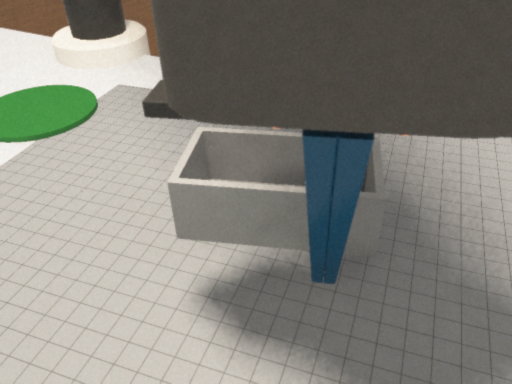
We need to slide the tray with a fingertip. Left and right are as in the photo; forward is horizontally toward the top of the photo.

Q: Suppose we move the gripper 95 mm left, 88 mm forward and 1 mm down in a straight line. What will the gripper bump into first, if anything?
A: The tray
